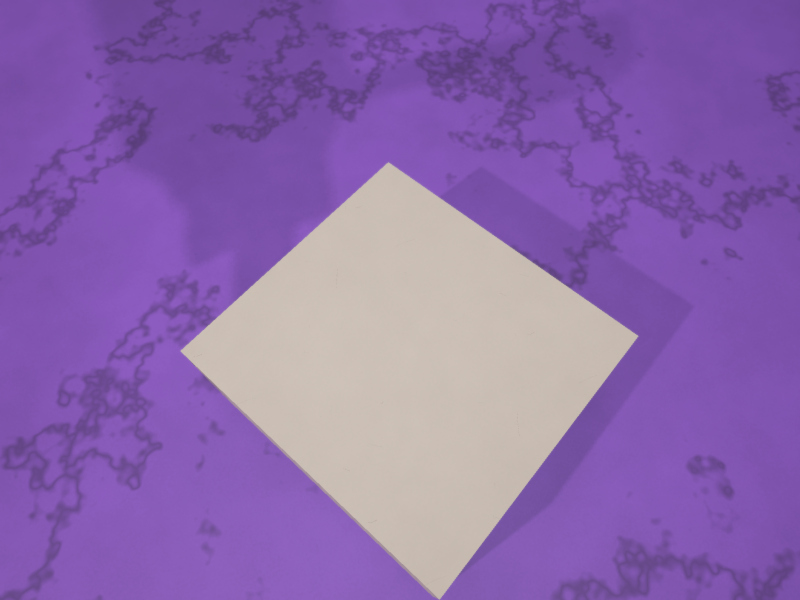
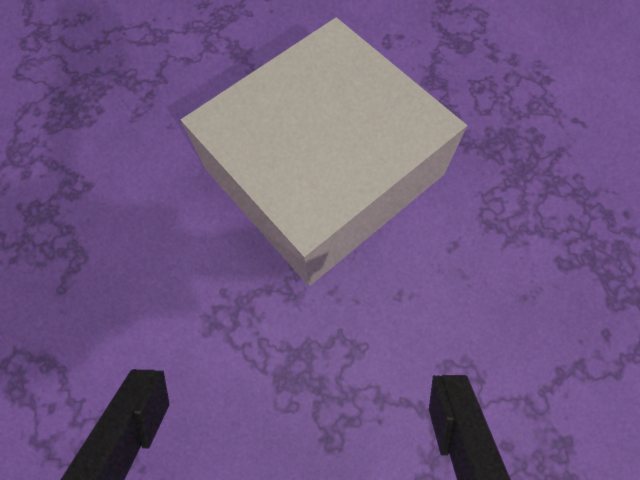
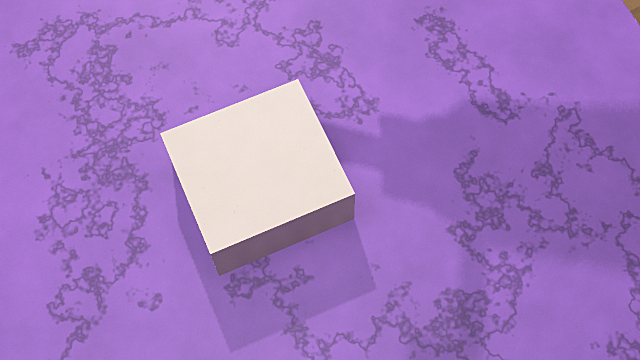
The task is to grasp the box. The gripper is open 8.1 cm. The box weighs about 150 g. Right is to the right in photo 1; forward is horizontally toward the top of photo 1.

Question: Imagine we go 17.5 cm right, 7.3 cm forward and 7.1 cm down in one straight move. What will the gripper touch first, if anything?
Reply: The box
